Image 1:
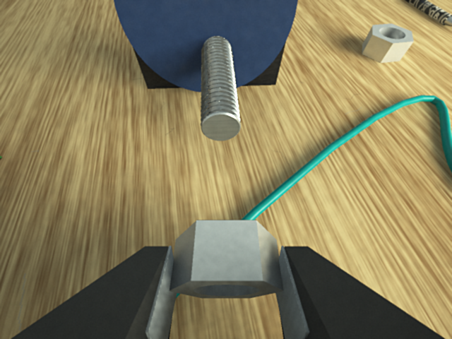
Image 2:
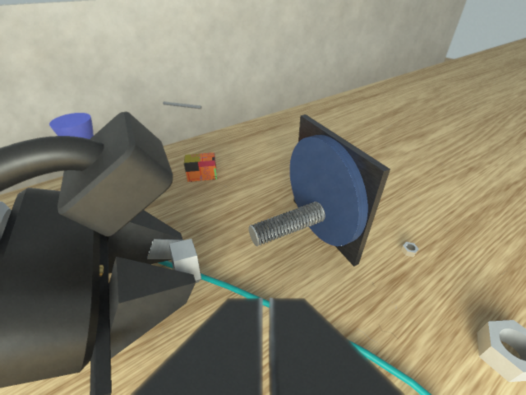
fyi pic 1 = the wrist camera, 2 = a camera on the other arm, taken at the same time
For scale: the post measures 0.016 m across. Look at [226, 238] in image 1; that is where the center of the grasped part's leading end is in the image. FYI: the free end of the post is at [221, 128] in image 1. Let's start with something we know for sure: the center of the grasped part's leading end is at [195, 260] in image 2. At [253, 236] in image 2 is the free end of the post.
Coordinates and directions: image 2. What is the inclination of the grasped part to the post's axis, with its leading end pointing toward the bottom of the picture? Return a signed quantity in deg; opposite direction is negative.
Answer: 6
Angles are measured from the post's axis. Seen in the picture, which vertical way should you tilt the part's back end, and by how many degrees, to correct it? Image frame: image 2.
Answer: Down, 6°
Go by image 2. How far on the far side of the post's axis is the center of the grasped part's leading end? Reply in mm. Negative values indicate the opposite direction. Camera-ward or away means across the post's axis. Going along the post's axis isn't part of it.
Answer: 2.4
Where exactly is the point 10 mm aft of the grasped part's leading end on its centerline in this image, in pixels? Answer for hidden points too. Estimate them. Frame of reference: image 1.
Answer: [226, 275]
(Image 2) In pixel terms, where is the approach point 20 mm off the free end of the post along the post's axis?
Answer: [225, 246]
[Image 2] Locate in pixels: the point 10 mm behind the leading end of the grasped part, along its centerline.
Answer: [179, 264]
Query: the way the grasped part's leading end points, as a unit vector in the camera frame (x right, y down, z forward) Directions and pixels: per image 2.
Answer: [0.91, -0.18, 0.38]
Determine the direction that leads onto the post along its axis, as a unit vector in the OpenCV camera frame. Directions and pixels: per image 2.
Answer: [0.89, -0.29, 0.34]
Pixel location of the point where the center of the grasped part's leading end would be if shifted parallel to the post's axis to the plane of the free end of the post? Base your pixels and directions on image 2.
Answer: [253, 238]
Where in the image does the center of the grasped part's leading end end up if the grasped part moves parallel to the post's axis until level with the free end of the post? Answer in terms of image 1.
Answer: [220, 134]
